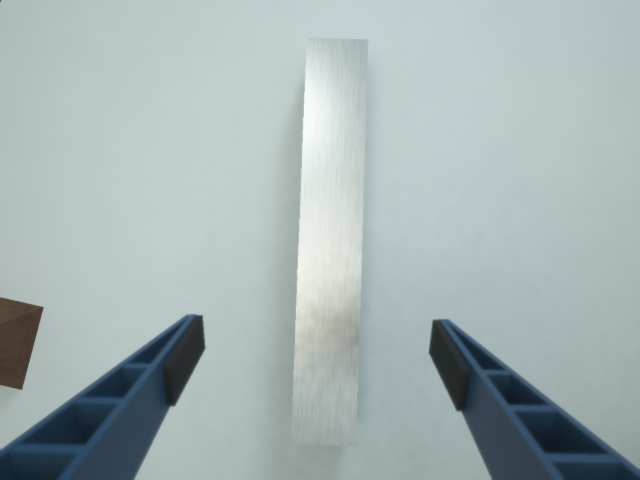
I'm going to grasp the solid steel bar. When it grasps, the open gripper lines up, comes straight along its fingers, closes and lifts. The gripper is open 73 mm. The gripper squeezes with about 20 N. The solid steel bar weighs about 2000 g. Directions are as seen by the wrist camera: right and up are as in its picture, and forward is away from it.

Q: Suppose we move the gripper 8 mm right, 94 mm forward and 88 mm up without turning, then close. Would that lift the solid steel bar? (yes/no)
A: no

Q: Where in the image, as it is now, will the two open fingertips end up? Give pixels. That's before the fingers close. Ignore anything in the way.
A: [268, 138] and [394, 141]
